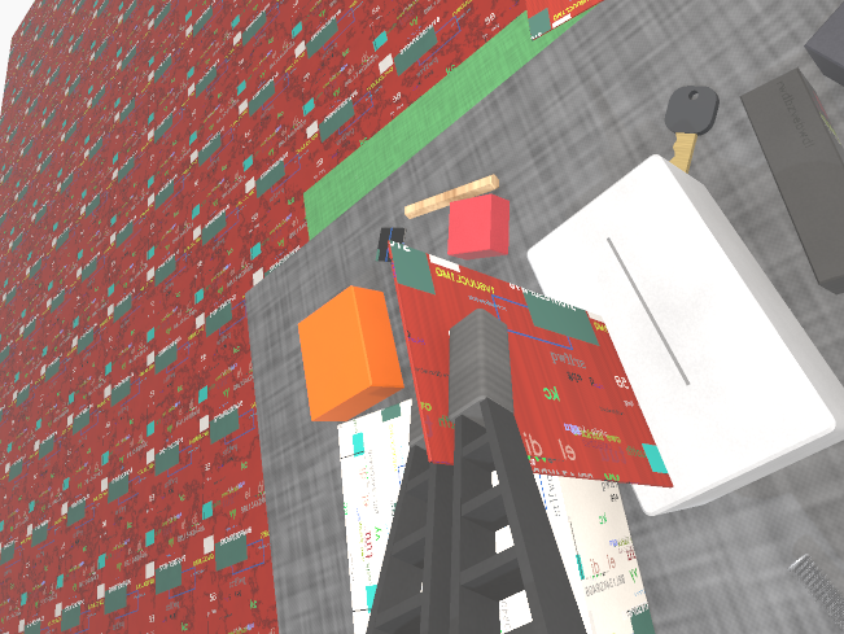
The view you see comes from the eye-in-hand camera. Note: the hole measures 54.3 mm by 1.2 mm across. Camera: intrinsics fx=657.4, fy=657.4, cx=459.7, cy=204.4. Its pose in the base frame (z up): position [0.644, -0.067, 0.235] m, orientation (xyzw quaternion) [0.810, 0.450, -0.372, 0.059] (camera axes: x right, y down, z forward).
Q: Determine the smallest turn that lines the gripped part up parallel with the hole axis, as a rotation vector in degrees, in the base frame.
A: [-3, 8, 0]
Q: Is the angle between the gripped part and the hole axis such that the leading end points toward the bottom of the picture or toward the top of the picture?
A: Down
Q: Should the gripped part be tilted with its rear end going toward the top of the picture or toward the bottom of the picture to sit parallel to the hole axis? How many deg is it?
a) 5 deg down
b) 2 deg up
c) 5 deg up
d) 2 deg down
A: a
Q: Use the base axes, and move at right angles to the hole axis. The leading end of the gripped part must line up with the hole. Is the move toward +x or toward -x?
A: -x
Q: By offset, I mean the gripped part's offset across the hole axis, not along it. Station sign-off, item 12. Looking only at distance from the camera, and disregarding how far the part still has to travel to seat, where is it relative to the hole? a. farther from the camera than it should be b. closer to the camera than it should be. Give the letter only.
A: b
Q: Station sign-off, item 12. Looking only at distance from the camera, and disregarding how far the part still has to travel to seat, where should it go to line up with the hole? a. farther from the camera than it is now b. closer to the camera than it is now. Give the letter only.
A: a
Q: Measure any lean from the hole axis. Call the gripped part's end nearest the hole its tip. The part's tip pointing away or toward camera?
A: toward
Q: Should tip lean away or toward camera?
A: away
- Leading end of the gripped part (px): (633, 394)
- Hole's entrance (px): (645, 306)
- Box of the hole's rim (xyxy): [607, 239, 688, 382]
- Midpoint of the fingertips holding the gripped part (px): (460, 340)
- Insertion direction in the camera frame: [0.66, 0.24, 0.72]
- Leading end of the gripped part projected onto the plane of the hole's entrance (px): (651, 395)
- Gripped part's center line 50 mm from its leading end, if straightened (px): (536, 387)
